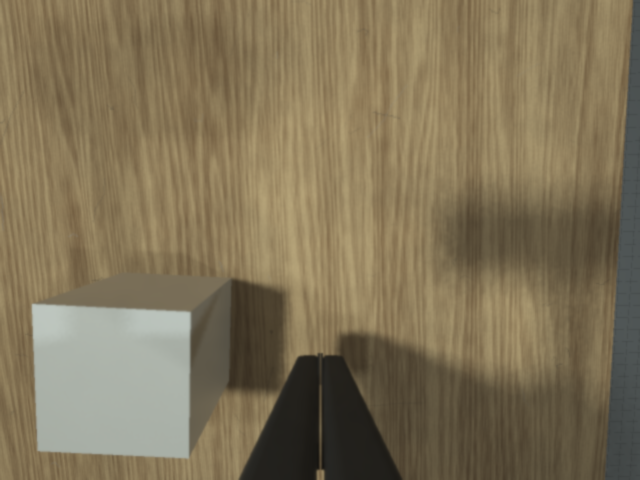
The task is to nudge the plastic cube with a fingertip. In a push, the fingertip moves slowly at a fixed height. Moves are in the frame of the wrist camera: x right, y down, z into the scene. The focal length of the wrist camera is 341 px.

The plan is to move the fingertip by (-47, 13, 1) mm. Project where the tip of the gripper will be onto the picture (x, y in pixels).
(191, 398)

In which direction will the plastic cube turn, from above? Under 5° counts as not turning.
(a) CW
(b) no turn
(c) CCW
a

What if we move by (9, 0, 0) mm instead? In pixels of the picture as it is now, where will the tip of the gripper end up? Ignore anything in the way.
(344, 364)
